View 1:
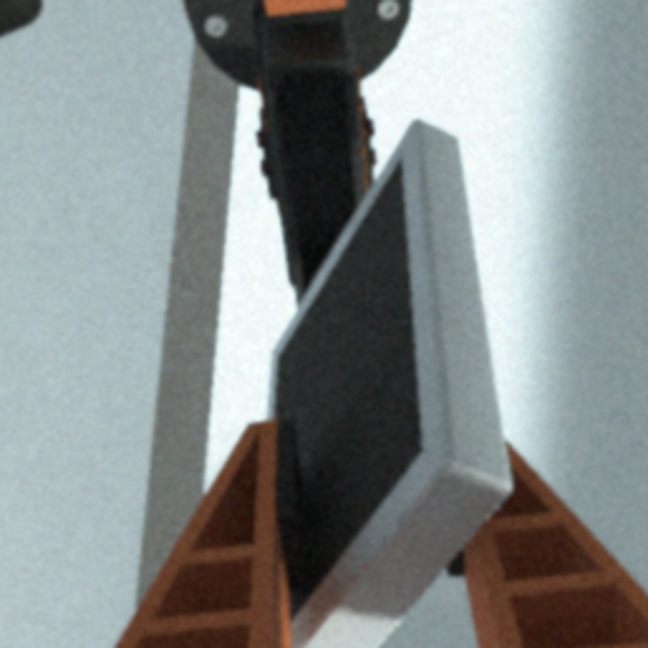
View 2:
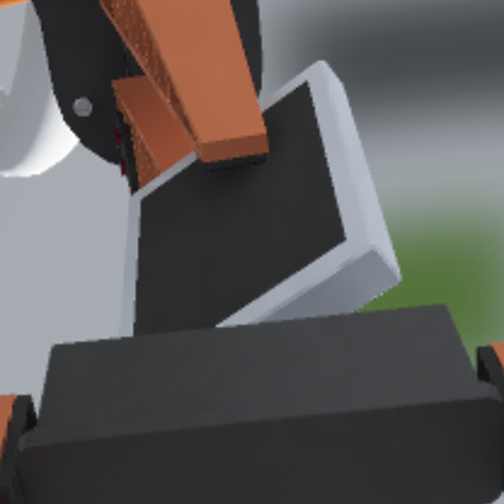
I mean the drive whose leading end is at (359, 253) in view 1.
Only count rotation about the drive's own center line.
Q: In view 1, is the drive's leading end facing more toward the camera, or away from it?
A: away

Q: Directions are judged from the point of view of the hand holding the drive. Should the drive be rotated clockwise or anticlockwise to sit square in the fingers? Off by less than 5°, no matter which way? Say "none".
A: anticlockwise

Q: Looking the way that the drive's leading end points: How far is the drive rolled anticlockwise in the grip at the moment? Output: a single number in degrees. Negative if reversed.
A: -32.1
